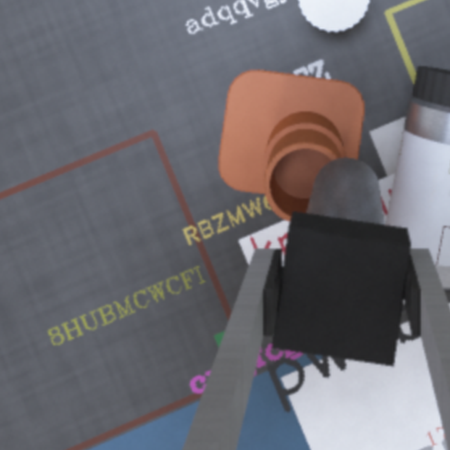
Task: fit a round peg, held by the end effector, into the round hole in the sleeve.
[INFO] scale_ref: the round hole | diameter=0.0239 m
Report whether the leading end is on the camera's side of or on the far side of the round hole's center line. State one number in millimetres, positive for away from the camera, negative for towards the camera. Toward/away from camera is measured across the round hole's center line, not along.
+2
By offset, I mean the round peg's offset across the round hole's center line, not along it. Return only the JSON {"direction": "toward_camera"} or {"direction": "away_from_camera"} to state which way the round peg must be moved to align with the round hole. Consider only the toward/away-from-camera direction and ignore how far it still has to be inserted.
{"direction": "toward_camera"}
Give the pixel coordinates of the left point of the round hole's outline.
(269, 188)
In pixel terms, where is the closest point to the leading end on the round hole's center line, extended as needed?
(305, 188)
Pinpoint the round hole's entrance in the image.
(305, 183)
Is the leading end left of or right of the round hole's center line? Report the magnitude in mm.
13 mm right
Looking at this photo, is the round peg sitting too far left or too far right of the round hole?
It's sitting too far right.
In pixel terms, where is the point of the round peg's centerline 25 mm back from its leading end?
(345, 214)
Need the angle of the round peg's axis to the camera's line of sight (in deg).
16
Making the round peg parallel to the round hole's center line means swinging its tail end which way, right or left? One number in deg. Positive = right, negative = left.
+5
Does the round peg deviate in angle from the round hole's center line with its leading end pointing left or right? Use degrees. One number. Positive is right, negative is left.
+5
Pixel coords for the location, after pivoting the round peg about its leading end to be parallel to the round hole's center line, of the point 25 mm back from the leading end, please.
(352, 214)
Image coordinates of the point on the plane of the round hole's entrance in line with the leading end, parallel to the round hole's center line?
(345, 184)
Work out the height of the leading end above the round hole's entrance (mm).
5
